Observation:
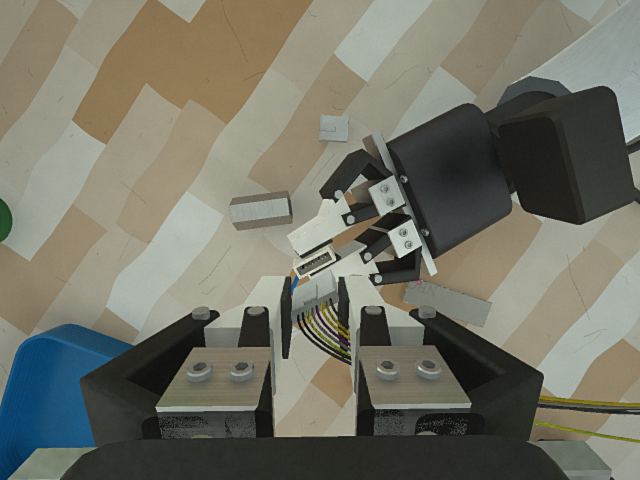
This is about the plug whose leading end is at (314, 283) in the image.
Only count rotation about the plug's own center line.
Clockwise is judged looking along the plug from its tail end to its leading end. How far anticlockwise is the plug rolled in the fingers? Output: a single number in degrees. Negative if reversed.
29
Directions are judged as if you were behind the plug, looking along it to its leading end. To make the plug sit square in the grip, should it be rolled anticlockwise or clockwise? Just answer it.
Clockwise
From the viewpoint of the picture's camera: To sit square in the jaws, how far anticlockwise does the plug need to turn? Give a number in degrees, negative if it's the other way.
-29
